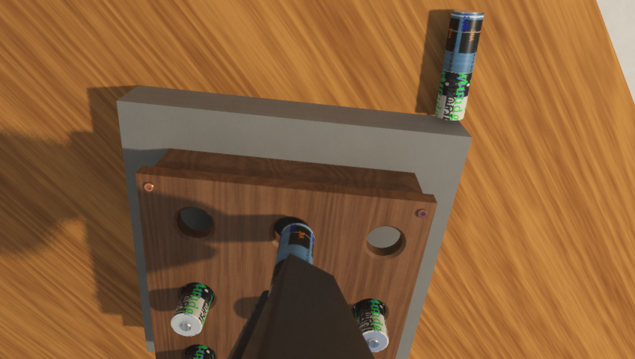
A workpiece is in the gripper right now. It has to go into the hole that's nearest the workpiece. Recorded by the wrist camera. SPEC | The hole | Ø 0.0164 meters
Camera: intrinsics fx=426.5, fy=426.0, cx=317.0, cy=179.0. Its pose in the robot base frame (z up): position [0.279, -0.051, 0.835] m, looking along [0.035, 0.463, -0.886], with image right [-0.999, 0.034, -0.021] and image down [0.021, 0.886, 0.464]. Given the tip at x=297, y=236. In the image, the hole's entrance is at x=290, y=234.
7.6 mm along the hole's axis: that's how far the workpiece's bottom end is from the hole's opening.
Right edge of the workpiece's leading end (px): x=314, y=238
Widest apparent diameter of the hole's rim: 37 px
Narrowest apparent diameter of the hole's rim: 30 px
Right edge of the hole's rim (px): x=308, y=236
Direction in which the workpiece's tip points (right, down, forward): [0.03, -0.40, 0.92]
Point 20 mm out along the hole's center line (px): x=286, y=262
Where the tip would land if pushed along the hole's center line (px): x=298, y=226
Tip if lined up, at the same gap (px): x=288, y=244
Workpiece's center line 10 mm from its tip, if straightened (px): x=295, y=251
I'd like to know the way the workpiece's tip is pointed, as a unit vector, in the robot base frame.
[0.00, 0.07, -1.00]
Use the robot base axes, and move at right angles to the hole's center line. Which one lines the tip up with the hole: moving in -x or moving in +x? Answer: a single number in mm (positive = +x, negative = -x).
4.0
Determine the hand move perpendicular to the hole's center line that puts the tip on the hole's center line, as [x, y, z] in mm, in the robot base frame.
[4.0, 3.7, 0.0]
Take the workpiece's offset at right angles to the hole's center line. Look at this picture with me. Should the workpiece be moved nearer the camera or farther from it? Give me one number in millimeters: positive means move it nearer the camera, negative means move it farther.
-4.3 mm
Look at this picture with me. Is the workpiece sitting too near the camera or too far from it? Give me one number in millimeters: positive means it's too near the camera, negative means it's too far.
+4.3 mm
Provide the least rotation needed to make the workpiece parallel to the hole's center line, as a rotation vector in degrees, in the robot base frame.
[-4, 0, 0]
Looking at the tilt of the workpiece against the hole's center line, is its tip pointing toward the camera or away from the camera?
Away
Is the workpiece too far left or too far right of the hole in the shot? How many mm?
Right, 3.4 mm
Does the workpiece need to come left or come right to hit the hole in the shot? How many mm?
Left, 3.4 mm
